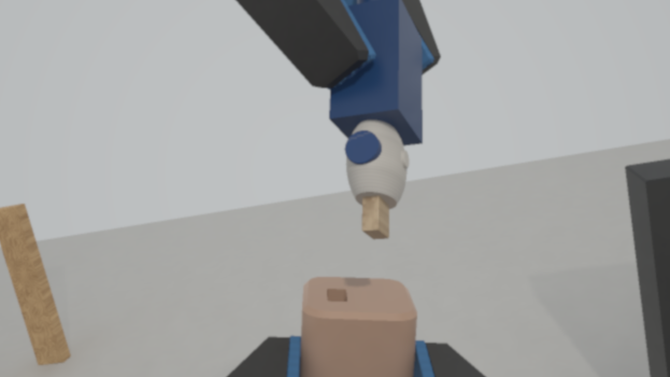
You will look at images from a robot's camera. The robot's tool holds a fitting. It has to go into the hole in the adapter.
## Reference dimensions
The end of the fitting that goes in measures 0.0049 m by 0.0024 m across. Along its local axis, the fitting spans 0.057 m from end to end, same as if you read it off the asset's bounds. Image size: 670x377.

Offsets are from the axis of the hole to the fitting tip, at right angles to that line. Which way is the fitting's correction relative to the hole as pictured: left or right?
Left

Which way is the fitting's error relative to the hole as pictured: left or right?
Right

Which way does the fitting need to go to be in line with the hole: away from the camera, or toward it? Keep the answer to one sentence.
It needs to go away from the camera.

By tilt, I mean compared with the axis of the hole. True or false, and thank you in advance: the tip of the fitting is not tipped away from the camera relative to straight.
True

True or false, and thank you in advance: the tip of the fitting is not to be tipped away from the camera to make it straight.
False
